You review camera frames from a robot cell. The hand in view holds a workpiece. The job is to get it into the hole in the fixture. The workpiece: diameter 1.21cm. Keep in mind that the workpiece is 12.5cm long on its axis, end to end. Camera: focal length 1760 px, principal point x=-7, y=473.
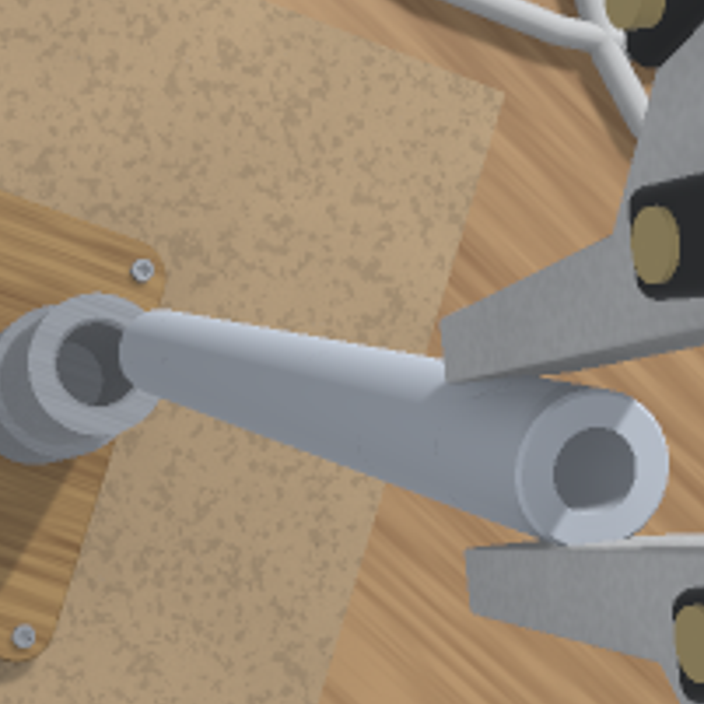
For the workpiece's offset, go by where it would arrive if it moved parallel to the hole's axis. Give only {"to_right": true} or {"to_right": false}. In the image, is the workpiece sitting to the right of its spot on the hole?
{"to_right": true}
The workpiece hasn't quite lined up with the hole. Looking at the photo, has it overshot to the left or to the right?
It has overshot to the right.
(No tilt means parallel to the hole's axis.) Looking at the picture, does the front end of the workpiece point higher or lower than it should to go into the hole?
higher
